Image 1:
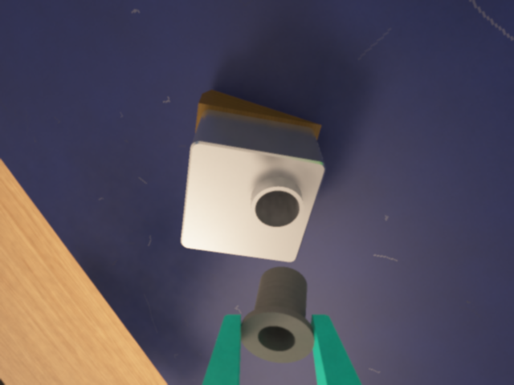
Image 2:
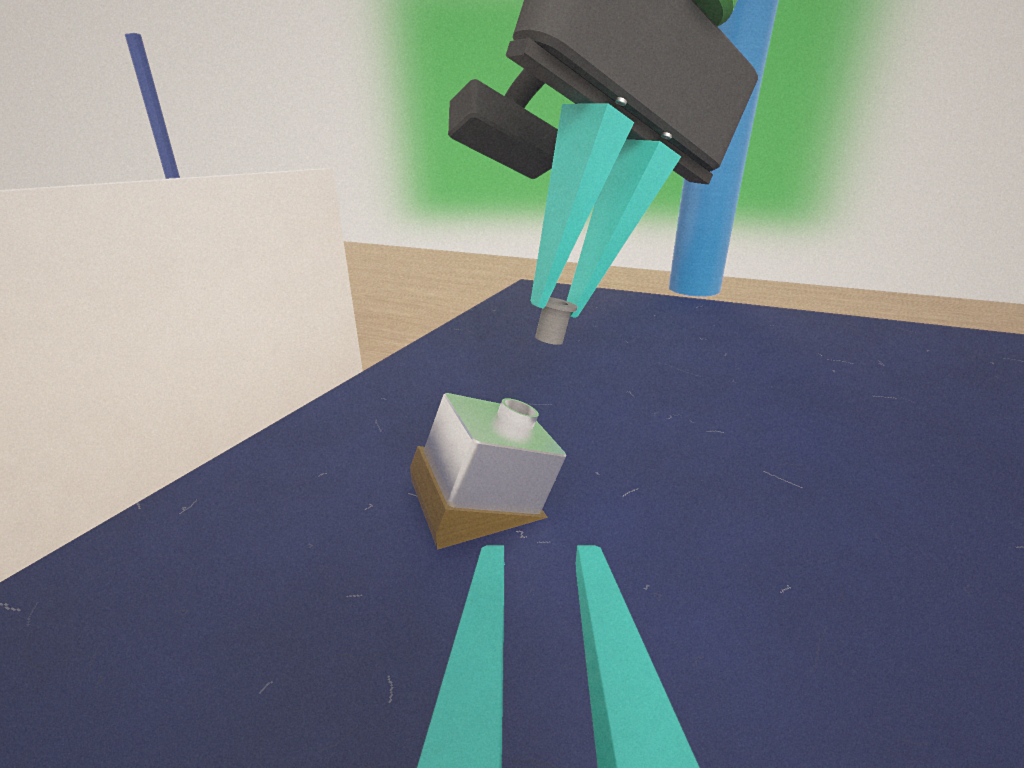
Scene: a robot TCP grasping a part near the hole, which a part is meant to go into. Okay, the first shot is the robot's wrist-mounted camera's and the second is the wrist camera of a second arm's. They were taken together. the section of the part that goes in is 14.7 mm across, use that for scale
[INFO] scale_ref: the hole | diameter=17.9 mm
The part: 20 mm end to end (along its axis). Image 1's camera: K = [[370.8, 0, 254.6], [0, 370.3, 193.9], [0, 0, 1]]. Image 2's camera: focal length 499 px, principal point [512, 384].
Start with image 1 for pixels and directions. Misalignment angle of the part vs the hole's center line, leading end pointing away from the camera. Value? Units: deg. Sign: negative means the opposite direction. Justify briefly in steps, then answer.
If it were straight, the part would be seen about 46° from end-on
It's seen about 44° from end-on
Its rear end leans 46 - 44 = 2° nearer to the camera, so its leading end points further from the camera
So: 2

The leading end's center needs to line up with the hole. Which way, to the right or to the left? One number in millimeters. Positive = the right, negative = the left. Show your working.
Leading end at [283, 284], hole at [277, 209]
Gap along the axis ≈ 40.3 mm
Pushed straight in, it lands at [277, 210]
Its miss has a component of 0.2 px to the left
Scale that way ≈ 2.49 px/mm
Offset = 0.2 / 2.49 = 0.1 mm
So: 0.1

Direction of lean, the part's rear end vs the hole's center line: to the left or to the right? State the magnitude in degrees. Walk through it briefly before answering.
Leading end at [283, 284]
20 mm back along its center line: [276, 338]
If it were straight, that would be at [288, 340]
The difference has a component of 11.4 px to the left
At about 3.78 px/mm, that's 11.4 / 3.78 = 3.0 mm
Its rear end leans asin(3.0 / 20) = 9° that way, so its leading end points to the right
So: Left, 9°
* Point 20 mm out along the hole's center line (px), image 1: [280, 241]
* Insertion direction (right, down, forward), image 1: [0.00, -0.54, 0.84]
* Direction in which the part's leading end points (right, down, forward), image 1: [0.16, -0.50, 0.85]
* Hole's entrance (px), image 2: [520, 407]
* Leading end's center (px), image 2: [548, 339]
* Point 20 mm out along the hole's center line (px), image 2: [534, 374]
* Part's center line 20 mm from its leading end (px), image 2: [558, 302]
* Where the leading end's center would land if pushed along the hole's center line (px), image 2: [520, 407]
